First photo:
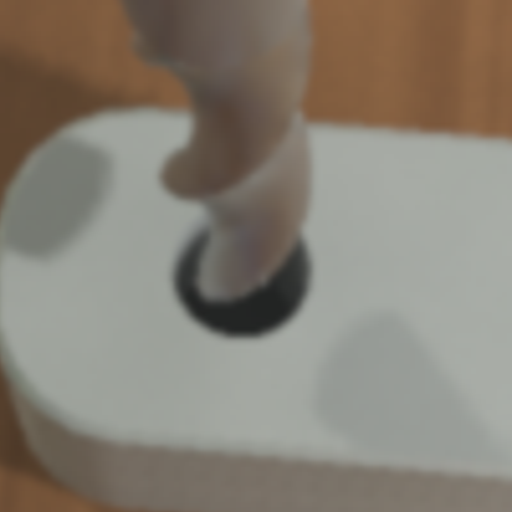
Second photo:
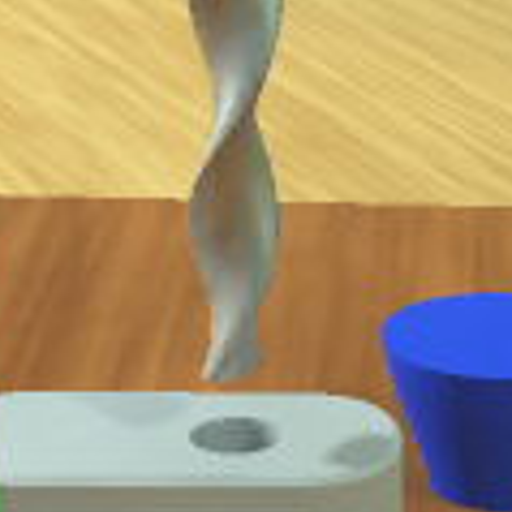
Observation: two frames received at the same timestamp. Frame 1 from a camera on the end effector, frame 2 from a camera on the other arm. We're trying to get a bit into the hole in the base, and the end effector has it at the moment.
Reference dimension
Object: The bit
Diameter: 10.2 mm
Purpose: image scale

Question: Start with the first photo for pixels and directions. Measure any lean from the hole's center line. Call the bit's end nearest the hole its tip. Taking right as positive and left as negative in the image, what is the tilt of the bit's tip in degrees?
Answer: 3.5°
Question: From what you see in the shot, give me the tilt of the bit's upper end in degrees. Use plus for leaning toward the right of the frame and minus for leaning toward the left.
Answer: -3.5°
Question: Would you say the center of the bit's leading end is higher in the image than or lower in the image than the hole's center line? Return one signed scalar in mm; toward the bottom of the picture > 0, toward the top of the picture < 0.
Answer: 0.0
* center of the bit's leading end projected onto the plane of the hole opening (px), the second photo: (235, 435)
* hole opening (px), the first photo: (241, 269)
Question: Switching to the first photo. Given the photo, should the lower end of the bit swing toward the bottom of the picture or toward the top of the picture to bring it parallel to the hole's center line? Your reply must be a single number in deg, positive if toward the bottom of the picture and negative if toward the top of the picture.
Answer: -1.0
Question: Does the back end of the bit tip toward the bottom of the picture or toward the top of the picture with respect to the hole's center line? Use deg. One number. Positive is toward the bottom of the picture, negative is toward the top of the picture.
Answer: -1.0
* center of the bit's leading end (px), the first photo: (244, 241)
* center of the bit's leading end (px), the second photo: (231, 367)
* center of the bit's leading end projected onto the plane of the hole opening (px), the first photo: (241, 269)
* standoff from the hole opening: 8.4 mm
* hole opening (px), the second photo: (235, 435)
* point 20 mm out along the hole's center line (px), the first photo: (249, 199)
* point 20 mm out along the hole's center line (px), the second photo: (226, 272)
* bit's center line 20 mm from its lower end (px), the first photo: (235, 161)
